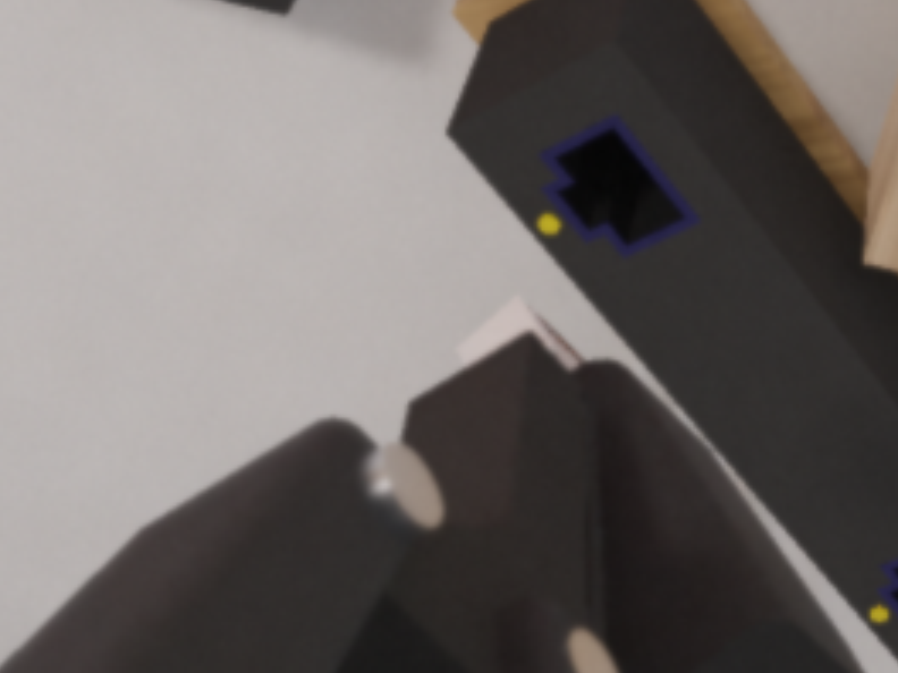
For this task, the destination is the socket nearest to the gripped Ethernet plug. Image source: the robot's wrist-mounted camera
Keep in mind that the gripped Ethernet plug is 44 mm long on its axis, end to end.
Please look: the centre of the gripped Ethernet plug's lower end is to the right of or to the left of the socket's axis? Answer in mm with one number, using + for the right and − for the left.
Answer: -3.9
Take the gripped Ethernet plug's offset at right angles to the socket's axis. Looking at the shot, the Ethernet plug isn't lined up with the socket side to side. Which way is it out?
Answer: Left
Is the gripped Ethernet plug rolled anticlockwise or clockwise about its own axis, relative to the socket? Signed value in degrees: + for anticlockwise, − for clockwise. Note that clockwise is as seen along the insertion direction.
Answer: -0.2
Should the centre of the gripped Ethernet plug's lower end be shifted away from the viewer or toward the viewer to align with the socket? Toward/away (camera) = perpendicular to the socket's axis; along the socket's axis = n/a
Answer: Away
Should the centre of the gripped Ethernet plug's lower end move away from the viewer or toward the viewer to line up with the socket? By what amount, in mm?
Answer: Away, 3.0 mm
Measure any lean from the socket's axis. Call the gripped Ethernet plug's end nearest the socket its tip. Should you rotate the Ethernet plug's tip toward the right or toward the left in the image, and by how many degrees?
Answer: Toward the right, 27.3°
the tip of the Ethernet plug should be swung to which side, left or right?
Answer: right
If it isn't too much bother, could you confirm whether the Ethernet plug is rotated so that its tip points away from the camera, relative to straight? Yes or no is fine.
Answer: Yes
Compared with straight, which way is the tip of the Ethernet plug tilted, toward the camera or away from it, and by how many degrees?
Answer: Away from the camera, 14.3°
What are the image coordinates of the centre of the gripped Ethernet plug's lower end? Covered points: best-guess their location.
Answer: (528, 360)
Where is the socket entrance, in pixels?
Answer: (620, 187)
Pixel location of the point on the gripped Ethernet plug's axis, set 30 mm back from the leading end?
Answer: (670, 592)
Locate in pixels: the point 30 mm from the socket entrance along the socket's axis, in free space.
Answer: (566, 401)
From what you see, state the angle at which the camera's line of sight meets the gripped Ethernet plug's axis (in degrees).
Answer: 38.3°
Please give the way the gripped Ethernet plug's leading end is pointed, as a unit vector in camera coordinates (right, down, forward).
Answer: [-0.33, -0.46, 0.82]
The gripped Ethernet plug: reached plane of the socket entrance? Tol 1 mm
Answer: No
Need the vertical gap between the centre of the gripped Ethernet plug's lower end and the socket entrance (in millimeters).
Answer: 29.5 mm
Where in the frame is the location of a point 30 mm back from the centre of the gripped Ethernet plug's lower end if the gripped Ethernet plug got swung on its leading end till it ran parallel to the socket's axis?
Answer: (447, 644)
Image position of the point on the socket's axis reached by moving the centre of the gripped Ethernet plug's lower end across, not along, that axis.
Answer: (567, 397)
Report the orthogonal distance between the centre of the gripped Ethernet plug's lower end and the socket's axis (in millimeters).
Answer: 4.9 mm
